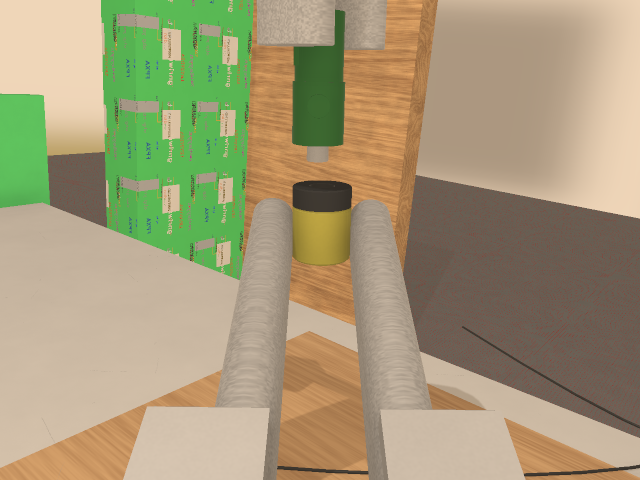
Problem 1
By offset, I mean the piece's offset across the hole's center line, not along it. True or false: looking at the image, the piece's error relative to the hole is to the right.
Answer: False
